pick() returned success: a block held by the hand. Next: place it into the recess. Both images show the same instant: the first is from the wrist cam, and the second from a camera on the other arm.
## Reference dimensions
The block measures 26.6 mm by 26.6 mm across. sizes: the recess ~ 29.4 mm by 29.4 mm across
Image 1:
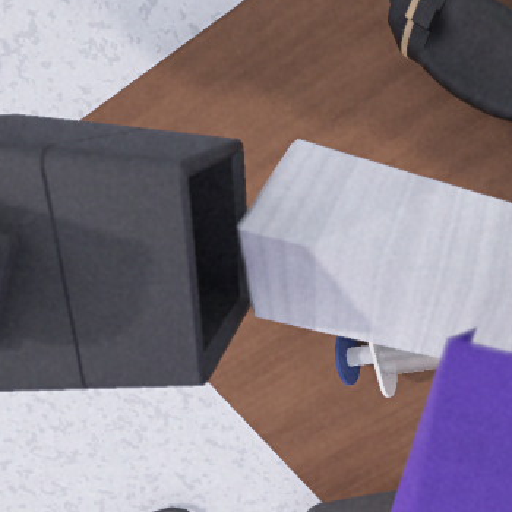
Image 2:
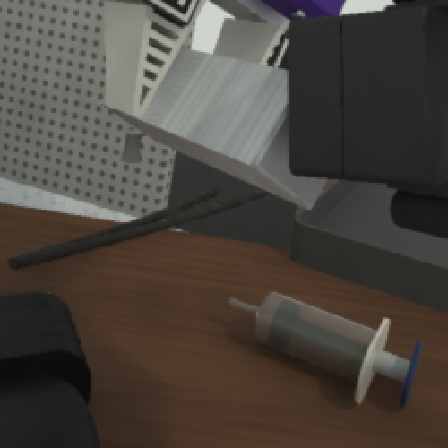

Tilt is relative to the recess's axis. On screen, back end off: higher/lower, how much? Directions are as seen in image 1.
Lower, 12°
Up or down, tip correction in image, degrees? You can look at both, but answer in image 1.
Down 12°
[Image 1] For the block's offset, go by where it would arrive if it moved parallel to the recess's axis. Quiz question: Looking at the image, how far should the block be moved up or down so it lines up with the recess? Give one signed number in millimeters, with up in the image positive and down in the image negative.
-4.9 mm
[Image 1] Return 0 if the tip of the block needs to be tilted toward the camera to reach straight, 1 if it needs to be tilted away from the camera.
0
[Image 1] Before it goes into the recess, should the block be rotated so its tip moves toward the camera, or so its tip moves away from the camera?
It should be rotated so its tip moves toward the camera.
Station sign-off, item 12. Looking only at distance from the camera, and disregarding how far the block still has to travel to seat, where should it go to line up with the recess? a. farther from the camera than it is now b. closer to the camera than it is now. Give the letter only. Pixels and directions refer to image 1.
b
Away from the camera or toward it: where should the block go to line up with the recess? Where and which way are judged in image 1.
Toward it
